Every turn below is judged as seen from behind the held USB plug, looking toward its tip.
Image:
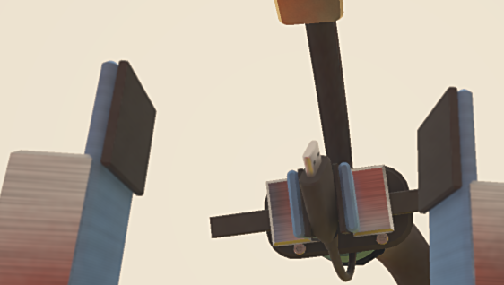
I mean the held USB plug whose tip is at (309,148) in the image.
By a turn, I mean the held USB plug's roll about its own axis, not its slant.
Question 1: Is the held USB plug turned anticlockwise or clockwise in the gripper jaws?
anticlockwise
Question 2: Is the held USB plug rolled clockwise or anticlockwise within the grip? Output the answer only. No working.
anticlockwise
